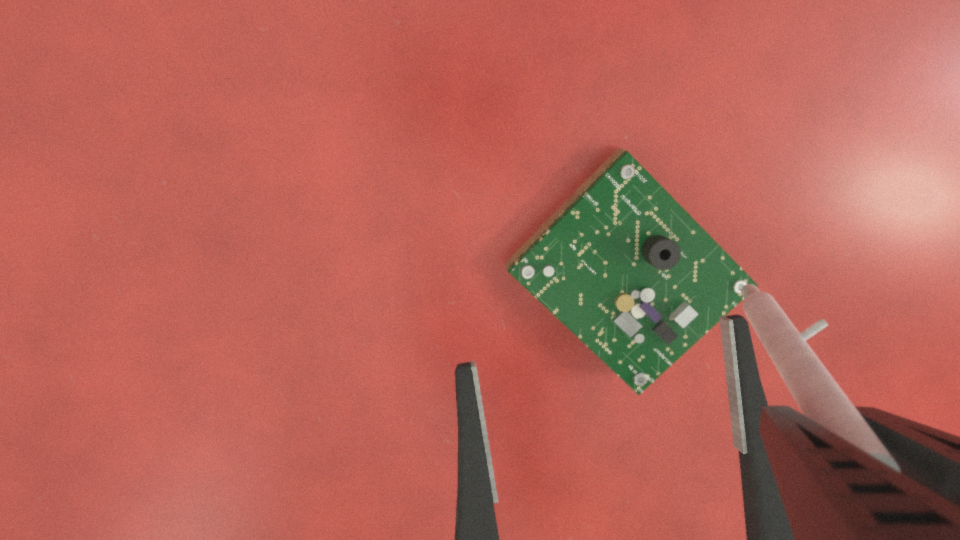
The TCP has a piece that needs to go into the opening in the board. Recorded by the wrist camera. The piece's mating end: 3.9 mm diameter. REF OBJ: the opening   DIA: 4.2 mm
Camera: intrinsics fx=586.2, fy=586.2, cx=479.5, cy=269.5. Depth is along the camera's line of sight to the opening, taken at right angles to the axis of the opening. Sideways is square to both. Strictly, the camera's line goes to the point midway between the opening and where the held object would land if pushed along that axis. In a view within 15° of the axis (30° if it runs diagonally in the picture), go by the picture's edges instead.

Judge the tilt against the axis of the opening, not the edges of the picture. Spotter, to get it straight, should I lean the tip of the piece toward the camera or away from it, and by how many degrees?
Toward the camera, 7°
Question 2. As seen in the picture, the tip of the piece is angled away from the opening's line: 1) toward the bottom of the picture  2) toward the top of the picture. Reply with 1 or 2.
2
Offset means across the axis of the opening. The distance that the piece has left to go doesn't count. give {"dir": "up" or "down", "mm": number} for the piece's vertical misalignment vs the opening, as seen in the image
{"dir": "up", "mm": 3}
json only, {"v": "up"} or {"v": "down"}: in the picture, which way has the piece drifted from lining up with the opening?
{"v": "up"}
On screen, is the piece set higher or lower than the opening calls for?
higher
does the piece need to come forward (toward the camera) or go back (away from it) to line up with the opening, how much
back, 2 mm
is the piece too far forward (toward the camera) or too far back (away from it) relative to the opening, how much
too far forward, 2 mm
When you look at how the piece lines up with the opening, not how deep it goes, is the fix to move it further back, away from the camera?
Yes
